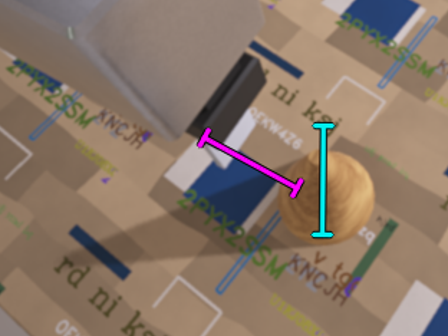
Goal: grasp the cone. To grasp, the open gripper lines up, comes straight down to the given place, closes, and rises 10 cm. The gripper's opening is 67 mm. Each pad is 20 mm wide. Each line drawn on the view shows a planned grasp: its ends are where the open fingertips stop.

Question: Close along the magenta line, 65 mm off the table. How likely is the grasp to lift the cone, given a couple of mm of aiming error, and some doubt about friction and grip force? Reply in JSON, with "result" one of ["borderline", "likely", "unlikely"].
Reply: {"result": "unlikely"}
